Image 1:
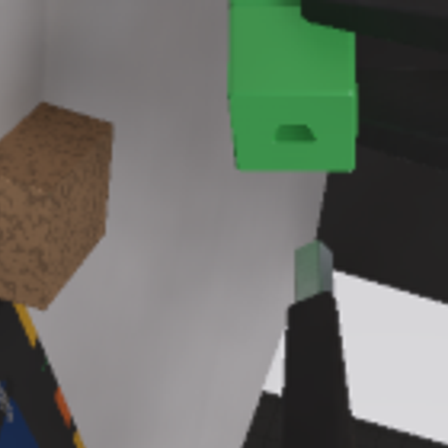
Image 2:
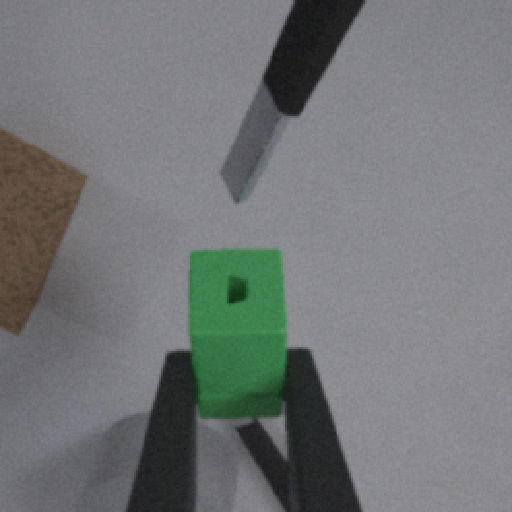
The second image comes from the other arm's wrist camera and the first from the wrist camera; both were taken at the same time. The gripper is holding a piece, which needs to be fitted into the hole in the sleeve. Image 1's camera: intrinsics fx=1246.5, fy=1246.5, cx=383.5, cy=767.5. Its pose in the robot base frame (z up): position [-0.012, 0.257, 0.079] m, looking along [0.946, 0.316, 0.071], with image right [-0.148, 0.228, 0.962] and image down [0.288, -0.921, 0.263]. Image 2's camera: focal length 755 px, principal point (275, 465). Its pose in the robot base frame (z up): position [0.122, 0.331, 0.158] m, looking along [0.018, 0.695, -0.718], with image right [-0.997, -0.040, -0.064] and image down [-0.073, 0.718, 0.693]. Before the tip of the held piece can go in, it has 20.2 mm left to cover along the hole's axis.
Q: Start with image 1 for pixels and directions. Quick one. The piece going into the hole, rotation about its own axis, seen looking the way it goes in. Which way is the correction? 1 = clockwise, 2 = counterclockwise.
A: 1

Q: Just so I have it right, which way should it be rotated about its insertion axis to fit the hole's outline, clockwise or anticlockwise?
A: Clockwise
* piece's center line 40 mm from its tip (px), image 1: (316, 426)
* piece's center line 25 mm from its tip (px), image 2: (325, 6)
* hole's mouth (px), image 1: (294, 134)

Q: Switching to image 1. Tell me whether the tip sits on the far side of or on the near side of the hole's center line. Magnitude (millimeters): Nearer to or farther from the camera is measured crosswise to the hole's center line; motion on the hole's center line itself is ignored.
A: near side, 0.3 mm
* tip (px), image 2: (235, 188)

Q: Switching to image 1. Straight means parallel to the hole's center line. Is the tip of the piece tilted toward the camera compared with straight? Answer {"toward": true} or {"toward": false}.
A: {"toward": false}

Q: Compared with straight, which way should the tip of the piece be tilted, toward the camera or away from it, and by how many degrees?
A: Toward the camera, 23°
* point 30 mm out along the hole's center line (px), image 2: (231, 109)
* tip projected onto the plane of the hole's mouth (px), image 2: (238, 298)
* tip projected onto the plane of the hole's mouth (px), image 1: (308, 133)
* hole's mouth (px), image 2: (237, 288)
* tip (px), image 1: (310, 253)
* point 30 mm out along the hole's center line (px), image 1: (295, 315)
